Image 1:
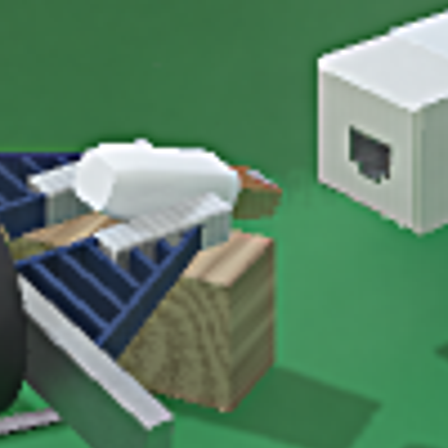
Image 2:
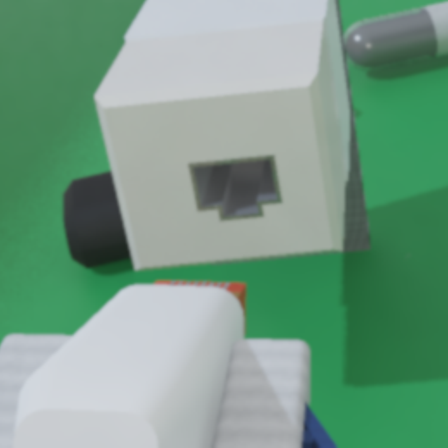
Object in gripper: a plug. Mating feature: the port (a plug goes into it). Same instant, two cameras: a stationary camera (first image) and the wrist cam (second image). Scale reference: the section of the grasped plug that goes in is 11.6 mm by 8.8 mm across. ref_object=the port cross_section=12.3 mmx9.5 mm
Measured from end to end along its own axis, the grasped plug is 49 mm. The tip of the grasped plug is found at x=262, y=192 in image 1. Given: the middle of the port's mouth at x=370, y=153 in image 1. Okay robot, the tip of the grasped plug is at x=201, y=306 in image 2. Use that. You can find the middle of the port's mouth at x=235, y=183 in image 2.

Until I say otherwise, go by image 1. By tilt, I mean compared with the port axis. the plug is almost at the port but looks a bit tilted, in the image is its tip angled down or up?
its tip is angled down.
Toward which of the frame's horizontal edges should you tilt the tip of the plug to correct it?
Toward the top edge
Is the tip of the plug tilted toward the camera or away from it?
away
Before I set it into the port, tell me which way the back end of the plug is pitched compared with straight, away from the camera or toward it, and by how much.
Toward the camera by 13°
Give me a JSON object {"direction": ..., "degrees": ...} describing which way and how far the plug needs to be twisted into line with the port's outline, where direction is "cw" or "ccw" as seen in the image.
{"direction": "ccw", "degrees": 8}
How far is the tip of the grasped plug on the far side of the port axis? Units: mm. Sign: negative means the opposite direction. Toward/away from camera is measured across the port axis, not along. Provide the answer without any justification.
0.7
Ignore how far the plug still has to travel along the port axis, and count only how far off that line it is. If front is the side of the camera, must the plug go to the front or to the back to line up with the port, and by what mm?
To the front, 0.7 mm.
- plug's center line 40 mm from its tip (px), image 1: x=127, y=182
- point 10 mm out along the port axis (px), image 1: x=337, y=165
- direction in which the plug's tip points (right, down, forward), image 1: [0.75, 0.13, 0.65]
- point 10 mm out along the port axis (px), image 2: x=227, y=216
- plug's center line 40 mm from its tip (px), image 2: x=116, y=426
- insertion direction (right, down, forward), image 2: [0.01, -0.37, 0.93]
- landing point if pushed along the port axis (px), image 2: x=231, y=184
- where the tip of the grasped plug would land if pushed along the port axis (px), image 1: x=368, y=152
